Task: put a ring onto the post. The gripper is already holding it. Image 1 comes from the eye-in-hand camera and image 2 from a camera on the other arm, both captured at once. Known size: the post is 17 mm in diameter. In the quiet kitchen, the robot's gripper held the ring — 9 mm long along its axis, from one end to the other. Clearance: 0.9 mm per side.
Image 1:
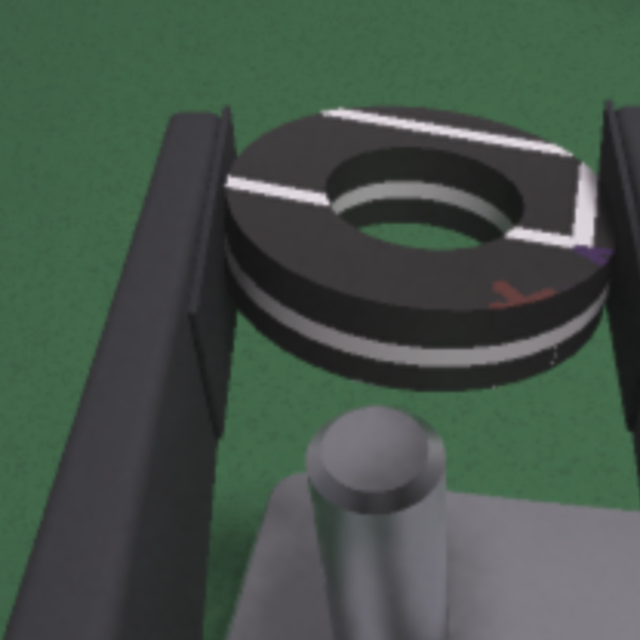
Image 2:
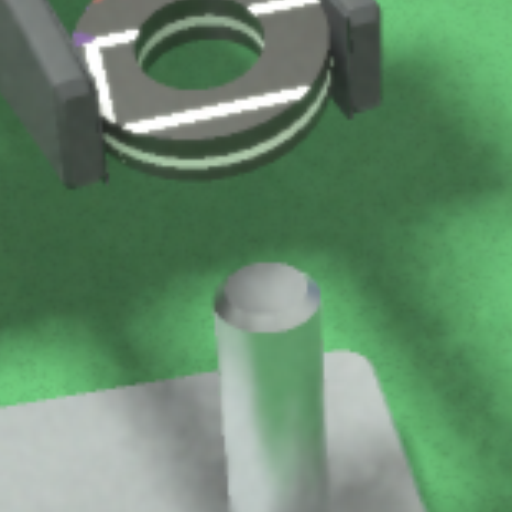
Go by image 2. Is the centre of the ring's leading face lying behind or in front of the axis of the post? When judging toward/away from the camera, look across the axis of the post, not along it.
behind
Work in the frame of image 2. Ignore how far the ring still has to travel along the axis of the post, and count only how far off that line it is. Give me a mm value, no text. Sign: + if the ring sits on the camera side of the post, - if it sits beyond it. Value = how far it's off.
-3.2
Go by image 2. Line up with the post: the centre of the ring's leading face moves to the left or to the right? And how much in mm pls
right, 6.9 mm
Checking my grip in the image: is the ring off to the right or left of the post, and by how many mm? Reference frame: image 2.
Left, 6.9 mm
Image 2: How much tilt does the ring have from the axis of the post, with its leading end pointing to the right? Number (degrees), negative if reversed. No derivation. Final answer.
3
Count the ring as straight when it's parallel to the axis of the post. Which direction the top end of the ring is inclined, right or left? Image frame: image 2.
It is inclined to the left.
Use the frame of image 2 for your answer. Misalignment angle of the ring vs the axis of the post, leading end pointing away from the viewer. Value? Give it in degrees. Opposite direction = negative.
13
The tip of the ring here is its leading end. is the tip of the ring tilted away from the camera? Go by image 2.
yes
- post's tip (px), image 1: [374, 448]
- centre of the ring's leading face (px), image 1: [415, 273]
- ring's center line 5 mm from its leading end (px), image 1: [420, 230]
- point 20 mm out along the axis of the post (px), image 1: [366, 340]
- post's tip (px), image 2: [266, 288]
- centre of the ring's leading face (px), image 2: [205, 85]
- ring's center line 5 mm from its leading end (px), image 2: [202, 61]
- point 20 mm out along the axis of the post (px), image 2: [259, 183]
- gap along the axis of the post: 35.8 mm
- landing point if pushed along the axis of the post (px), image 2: [221, 278]
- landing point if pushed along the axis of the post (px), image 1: [421, 483]
